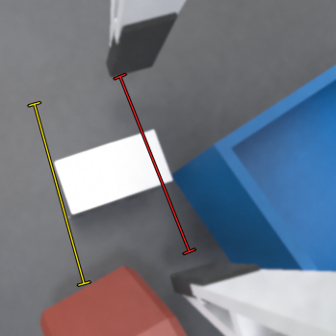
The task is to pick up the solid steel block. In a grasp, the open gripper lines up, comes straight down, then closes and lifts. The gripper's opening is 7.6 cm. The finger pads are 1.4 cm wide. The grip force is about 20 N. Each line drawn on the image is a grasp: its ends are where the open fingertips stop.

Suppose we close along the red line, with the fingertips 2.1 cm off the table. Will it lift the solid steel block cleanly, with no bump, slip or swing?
Yes.
